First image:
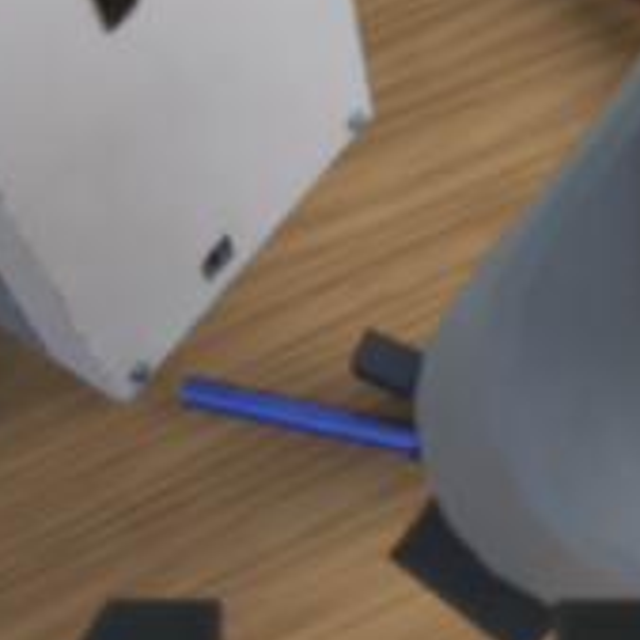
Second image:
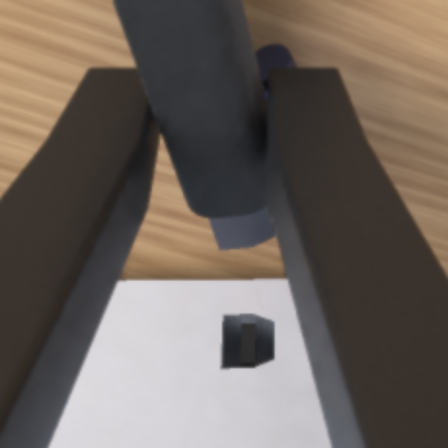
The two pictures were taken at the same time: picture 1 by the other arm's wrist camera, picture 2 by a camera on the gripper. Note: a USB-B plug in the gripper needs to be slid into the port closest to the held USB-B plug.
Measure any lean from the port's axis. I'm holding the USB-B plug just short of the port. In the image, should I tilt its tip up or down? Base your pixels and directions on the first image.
Up
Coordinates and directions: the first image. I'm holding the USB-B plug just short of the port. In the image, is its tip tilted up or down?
Down
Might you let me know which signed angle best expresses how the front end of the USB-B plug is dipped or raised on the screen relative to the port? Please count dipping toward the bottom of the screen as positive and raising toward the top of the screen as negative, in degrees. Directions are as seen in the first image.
+9°
